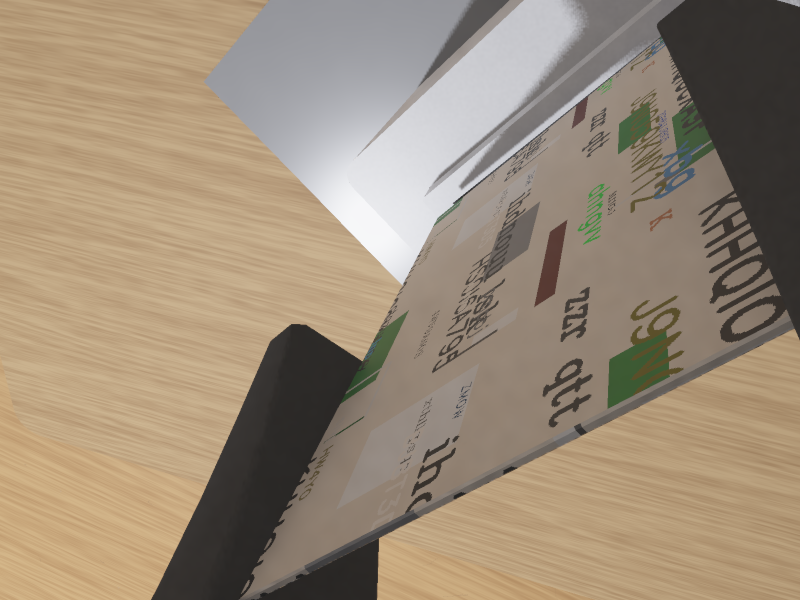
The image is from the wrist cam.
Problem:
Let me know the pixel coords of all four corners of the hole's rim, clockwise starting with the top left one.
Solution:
(456, 200), (694, 9), (699, 15), (460, 204)
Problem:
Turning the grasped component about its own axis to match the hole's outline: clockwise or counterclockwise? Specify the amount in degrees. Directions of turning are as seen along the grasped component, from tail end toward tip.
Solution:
0°
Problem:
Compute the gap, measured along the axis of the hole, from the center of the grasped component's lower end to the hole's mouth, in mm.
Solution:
6.4 mm
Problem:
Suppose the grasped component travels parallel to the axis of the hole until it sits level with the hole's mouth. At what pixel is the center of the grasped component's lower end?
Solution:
(554, 117)
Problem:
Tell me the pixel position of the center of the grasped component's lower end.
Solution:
(550, 129)
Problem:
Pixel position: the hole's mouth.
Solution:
(564, 117)
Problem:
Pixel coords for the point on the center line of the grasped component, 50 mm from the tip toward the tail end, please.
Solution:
(511, 268)
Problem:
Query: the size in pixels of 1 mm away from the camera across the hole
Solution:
5.6
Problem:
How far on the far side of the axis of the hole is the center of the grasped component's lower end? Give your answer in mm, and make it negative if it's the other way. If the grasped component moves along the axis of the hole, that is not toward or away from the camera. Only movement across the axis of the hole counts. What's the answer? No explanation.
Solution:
0.5
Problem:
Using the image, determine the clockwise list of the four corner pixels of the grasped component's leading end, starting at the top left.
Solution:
(442, 213), (681, 20), (685, 24), (446, 216)
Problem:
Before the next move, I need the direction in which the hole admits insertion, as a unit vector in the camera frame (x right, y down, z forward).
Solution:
[0.26, -0.51, 0.82]
